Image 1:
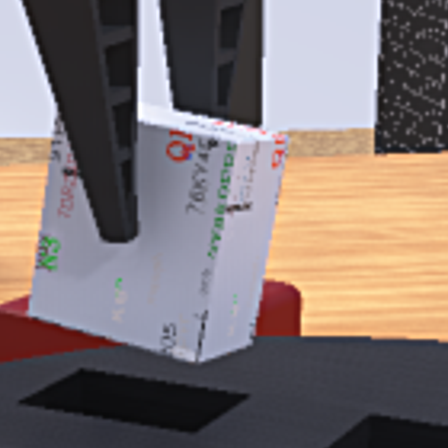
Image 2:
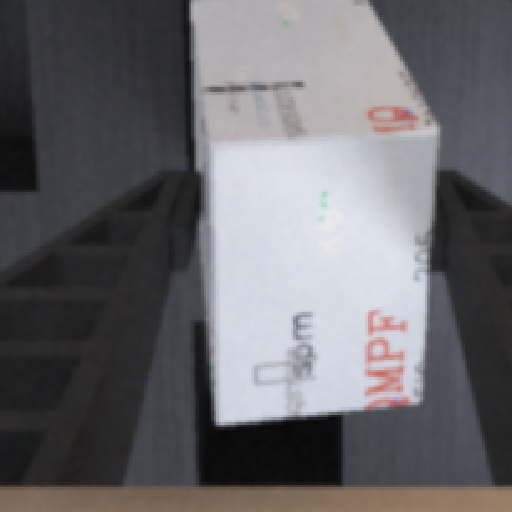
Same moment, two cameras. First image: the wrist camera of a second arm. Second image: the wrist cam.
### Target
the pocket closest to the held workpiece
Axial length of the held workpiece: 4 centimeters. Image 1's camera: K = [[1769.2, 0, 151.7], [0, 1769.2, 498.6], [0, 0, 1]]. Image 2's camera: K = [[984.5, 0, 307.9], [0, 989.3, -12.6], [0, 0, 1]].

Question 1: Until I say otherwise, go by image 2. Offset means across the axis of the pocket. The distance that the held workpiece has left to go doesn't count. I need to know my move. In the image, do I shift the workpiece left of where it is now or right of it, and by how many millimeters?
Left of it, 1.5 mm
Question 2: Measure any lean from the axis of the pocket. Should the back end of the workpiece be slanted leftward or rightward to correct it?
It should be slanted leftward.
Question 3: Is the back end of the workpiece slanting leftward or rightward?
It slants rightward.
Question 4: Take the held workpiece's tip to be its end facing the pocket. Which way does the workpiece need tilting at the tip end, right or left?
Right
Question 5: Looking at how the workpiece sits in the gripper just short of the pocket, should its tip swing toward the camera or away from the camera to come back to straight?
Its tip should swing 7.0° away from the camera.
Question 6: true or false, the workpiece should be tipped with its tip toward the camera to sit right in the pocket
false
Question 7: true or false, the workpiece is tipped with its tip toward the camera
true
